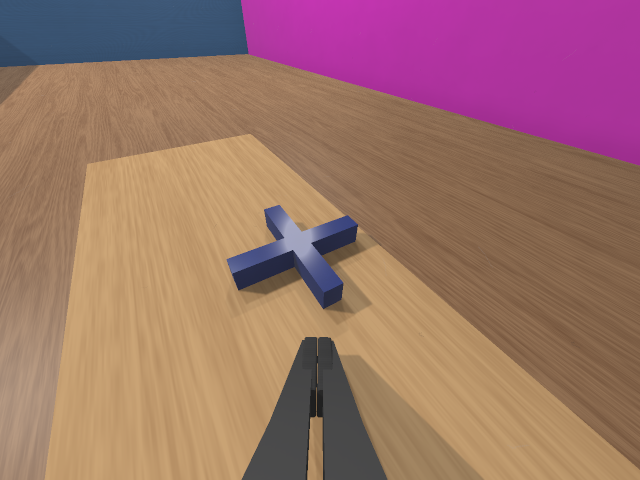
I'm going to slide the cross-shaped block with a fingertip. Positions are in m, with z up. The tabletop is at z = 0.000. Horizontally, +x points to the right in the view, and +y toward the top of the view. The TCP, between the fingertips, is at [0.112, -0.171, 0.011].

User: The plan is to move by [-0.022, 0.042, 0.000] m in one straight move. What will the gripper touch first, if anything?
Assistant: Nothing

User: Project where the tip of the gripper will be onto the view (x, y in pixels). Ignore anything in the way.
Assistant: [286, 287]

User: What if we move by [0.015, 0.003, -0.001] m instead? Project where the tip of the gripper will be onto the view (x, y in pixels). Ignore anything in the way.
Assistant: [342, 343]

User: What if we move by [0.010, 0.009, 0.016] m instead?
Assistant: [336, 318]

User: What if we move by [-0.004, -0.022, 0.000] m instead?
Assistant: [310, 390]
